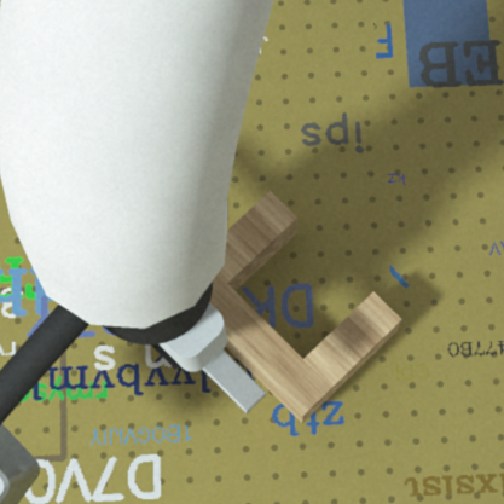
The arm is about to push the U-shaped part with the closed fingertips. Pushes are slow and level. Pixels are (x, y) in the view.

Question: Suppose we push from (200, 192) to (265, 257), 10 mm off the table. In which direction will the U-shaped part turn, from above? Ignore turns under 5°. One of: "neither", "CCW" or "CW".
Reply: CW
